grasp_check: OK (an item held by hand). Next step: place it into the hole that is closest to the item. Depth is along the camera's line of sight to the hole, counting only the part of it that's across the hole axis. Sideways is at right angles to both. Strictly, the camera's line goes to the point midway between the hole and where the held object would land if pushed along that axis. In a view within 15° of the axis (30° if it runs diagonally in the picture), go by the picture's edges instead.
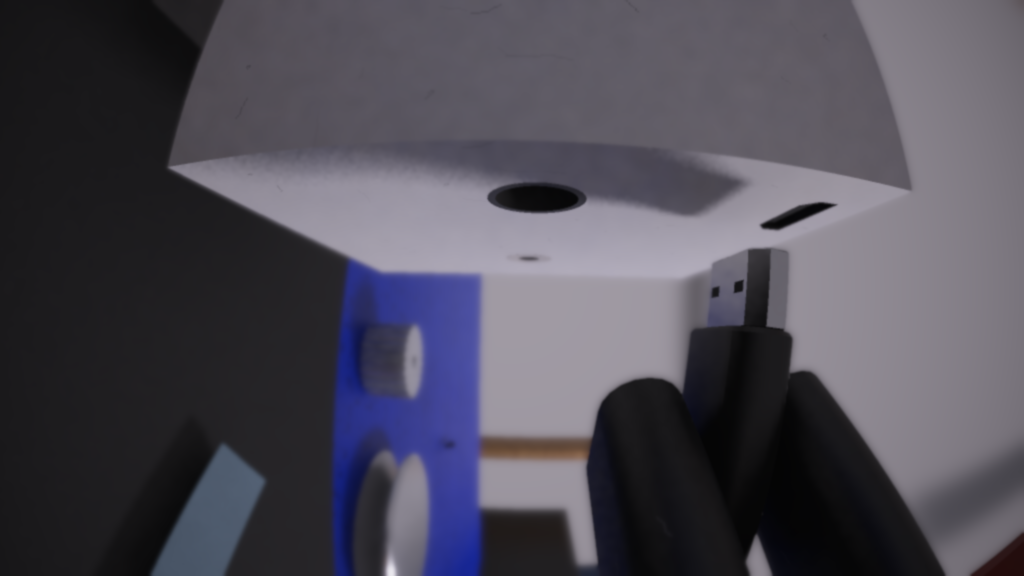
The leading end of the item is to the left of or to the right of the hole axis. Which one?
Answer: Left

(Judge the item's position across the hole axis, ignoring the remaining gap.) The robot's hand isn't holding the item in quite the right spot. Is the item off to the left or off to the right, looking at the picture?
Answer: It's off to the left.

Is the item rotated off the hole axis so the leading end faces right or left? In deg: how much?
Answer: Right, 5.5°

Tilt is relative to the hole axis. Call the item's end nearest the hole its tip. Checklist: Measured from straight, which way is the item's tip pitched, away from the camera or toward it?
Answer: The tip is pitched 4.3° away from the camera.

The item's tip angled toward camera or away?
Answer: away

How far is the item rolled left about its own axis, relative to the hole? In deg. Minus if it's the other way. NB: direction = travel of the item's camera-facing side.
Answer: -0.6

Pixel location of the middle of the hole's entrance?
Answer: [792, 217]

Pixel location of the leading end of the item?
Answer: [743, 258]

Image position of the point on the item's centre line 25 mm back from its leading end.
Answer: [718, 460]

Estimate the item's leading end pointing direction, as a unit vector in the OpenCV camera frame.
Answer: [0.15, -0.98, 0.11]

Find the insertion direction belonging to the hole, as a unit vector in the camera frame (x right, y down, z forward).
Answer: [0.03, -0.99, 0.11]

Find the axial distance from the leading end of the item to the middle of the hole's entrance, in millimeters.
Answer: 5.9 mm

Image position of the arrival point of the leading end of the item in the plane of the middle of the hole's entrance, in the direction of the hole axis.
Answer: [740, 212]

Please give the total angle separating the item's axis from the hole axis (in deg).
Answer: 6.9°

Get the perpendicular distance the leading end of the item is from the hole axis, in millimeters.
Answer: 8.3 mm
